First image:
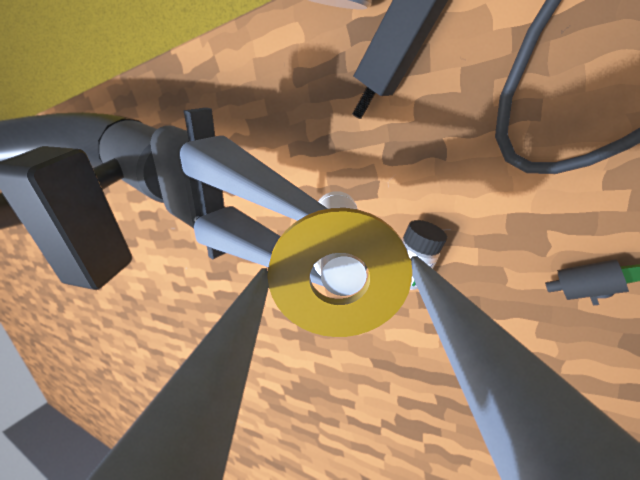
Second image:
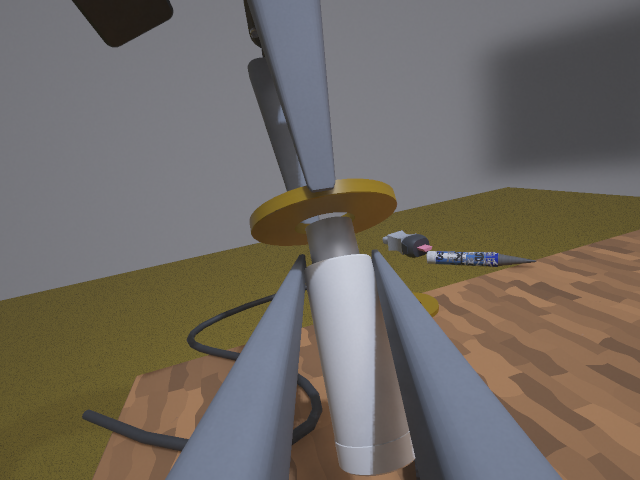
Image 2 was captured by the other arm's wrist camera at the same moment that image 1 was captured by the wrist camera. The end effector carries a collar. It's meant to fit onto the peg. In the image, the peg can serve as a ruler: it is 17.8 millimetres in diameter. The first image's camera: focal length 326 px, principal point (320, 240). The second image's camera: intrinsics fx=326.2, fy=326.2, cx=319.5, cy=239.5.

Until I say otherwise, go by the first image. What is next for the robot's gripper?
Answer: It's lined up and straight, so push it straight on.
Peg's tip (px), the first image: (343, 276)
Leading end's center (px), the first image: (339, 273)
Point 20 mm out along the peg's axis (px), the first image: (346, 307)
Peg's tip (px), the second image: (328, 225)
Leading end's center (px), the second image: (324, 224)
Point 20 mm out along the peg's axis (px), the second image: (318, 177)
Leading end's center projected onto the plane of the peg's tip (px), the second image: (324, 224)
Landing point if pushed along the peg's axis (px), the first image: (339, 273)
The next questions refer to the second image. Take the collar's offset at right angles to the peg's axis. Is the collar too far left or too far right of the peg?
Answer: left
